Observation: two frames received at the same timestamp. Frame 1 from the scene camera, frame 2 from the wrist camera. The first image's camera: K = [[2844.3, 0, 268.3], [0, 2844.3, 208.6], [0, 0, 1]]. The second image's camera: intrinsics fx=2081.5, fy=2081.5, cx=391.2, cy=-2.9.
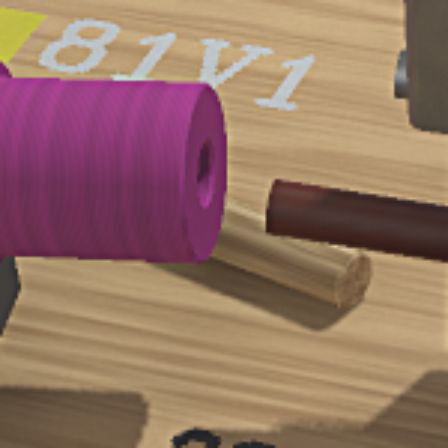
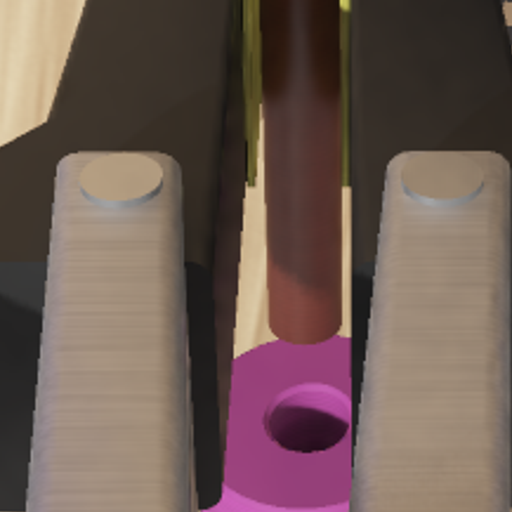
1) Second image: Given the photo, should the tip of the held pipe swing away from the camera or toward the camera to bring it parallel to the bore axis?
away

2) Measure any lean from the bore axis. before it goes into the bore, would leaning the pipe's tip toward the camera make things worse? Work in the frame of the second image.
yes

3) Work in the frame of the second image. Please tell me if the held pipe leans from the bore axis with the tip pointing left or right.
left

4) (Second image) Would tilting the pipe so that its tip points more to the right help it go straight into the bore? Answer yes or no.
yes

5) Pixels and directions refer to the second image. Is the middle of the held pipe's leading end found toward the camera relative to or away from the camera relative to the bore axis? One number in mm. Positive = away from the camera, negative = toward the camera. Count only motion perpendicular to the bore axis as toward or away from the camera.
4

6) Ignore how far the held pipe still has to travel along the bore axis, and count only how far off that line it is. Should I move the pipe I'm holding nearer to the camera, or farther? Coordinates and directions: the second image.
I should move it nearer.
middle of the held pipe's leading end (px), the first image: x=272, y=206
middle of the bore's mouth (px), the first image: x=206, y=173
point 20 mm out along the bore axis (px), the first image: x=387, y=179
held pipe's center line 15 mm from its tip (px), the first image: x=406, y=228
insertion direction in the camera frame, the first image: [-0.97, -0.04, 0.22]
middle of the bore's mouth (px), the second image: x=309, y=417
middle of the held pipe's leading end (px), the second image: x=305, y=320
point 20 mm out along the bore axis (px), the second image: x=291, y=239
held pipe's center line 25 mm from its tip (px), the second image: x=301, y=63
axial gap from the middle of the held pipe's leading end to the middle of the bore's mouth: 7 mm
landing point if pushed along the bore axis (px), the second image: x=310, y=377
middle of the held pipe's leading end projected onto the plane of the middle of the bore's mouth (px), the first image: x=211, y=204

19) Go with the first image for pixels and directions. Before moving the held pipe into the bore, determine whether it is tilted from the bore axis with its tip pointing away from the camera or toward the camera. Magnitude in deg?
toward, 2°
